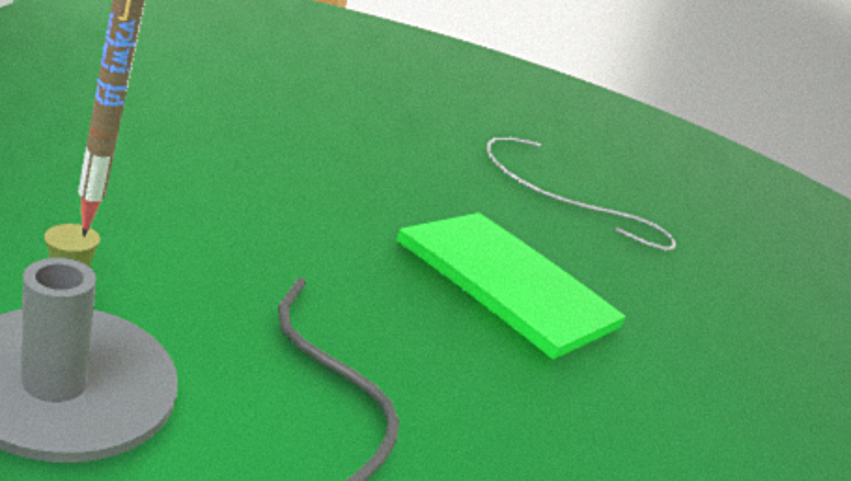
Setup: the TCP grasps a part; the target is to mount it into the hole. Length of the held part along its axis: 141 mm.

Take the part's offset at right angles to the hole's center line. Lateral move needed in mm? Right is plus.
-6.6 mm
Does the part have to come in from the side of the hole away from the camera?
Yes
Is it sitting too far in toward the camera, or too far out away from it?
Too far out away from it
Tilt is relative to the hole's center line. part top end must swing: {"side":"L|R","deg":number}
{"side":"L","deg":5}
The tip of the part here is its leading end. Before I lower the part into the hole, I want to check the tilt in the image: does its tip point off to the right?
No
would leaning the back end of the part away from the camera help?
yes
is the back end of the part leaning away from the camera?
no
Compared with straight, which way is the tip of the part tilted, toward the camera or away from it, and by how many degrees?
Away from the camera, 13°
